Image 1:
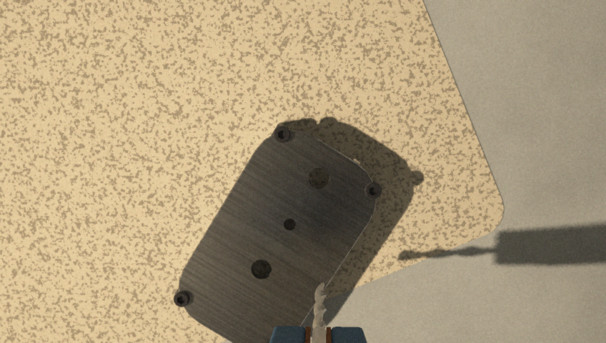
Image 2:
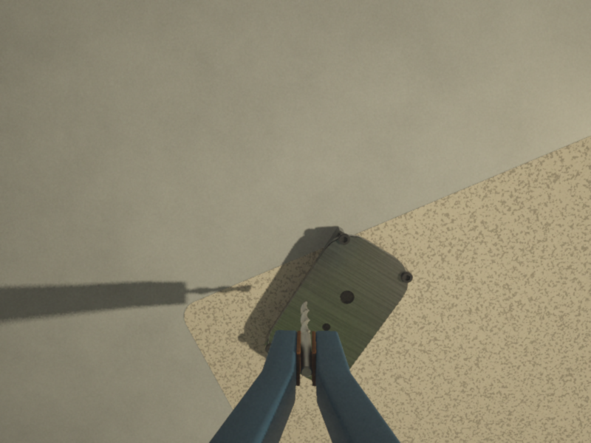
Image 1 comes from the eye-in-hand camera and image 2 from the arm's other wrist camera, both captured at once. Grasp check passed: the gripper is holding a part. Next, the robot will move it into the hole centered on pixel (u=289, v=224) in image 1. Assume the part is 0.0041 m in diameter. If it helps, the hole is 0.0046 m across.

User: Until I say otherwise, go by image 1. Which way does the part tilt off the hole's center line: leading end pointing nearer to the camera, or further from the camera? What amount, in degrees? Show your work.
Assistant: If it were straight, the part would be seen about 22° from end-on
It's seen about 24° from end-on
Its rear end leans 24 - 22 = 2° further from the camera, so its leading end points nearer to the camera
So: Nearer, 2 deg
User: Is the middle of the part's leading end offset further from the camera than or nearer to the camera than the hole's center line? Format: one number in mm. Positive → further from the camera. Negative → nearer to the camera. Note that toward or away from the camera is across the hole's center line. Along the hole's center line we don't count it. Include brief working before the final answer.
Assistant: Image 1: leading end at [321, 287], hole at [289, 224]
Image 2: leading end at [304, 304], hole at [326, 327]
Let g be the gap along the axis, d the offset away from image 1's camera, and s the offset to the right in image 1
s ≈ 13.6 mm
In image 1 it looks 18.7 mm out along the axis: 0.26 g + 0.96 d - 0.14 s = 18.7
In image 2 it looks -11.5 mm out along the axis: 0.48 g - 0.86 d - 0.19 s = -11.5
Solving: g = 13.4 mm, d = 17.8 mm
So: 17.8
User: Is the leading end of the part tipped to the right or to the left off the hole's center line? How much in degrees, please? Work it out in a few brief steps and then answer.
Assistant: Leading end at [321, 287]
30 mm back along its center line: [319, 330]
If it were straight, that would be at [320, 326]
The difference has a component of 1.0 px to the left
At about 3.44 px/mm, that's 1.0 / 3.44 = 0.3 mm
Its rear end leans asin(0.3 / 30) = 1° that way, so its leading end points to the right
So: Right, 1 deg
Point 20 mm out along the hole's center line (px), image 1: [285, 239]
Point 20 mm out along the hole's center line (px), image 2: [328, 347]
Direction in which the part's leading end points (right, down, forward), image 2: [0.02, -0.17, 0.98]
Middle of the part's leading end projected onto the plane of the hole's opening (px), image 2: [304, 293]
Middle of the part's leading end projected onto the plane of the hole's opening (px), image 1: [321, 274]
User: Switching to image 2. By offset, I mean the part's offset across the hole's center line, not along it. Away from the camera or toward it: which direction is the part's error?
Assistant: Toward the camera.
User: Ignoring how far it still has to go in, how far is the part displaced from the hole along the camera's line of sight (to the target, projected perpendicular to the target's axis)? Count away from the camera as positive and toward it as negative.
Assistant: -19.9 mm
